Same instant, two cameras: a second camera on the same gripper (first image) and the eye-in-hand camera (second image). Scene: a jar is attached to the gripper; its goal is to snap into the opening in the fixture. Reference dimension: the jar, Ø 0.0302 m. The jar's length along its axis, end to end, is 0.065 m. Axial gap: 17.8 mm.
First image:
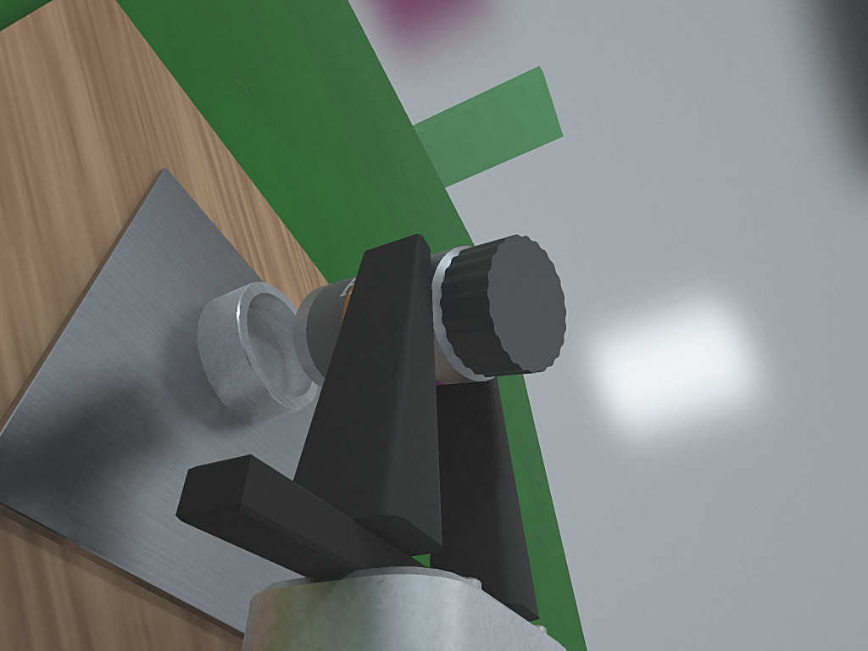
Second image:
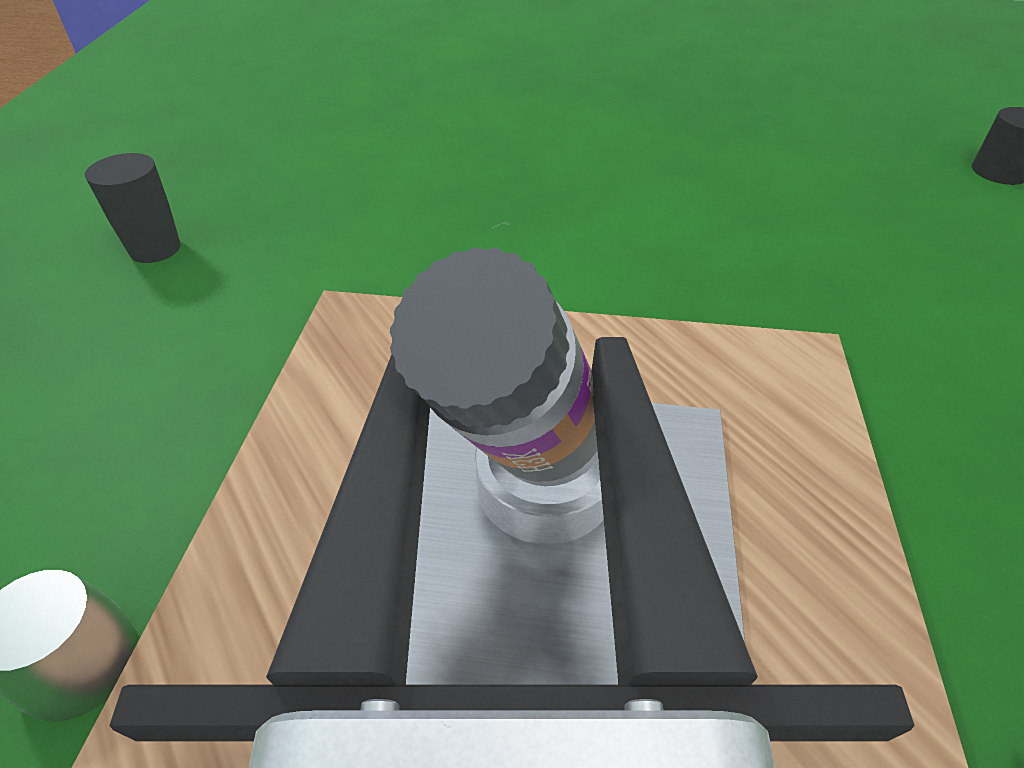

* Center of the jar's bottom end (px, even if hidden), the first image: (334,338)
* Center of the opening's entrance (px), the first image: (282,344)
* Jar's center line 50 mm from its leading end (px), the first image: (474,313)
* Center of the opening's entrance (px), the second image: (546,455)
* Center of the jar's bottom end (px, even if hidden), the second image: (550,427)
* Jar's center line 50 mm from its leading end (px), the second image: (495,356)
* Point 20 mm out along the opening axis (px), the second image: (549,405)
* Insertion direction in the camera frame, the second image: [0.00, 0.70, 0.71]
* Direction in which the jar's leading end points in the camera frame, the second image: [0.25, 0.32, 0.91]
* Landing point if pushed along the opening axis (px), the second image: (547,471)
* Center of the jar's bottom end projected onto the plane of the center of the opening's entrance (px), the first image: (281,359)

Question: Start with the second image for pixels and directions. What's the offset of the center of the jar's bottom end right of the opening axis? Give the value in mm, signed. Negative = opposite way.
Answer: 0

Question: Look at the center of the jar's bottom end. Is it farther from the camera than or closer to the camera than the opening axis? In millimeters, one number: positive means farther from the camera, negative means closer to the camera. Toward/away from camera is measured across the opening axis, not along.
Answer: -6

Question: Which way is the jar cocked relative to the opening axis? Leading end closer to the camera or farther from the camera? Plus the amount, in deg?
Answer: Farther, 26°

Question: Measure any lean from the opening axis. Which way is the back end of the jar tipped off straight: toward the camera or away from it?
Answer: The back end is tipped toward the camera.

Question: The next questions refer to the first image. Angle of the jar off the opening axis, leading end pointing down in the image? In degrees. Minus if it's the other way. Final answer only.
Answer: -6

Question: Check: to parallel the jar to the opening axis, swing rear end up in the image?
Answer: Yes

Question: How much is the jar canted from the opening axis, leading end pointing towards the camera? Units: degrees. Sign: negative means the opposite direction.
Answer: -28
